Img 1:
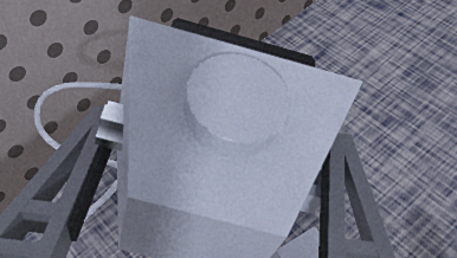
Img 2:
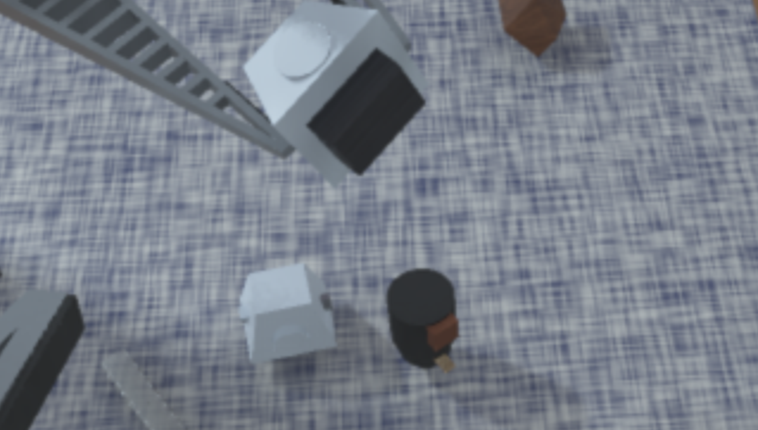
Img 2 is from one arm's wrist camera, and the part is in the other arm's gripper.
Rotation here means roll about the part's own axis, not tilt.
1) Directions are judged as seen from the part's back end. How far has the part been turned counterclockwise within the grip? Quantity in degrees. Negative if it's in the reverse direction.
-13
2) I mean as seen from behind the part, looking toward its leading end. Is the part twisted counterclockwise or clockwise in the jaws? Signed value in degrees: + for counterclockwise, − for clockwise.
-13
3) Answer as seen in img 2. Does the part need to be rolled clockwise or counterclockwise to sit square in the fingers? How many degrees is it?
Clockwise, 13°
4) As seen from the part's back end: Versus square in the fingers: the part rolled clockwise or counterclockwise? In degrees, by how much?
Clockwise, 13°
